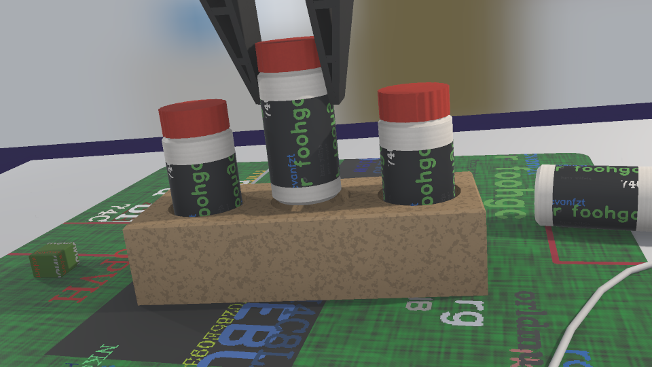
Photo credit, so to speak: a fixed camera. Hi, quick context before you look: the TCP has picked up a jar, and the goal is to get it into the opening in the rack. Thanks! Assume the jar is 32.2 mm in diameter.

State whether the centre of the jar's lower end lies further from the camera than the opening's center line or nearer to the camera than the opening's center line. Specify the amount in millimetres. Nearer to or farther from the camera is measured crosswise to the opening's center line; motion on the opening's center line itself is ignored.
Further, 0.7 mm
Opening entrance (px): [310, 197]
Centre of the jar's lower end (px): [307, 195]
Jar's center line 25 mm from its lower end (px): [301, 142]
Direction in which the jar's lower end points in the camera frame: [0.10, 0.95, 0.28]
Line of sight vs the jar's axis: 73 deg
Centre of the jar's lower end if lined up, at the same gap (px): [310, 195]
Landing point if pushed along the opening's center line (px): [307, 197]
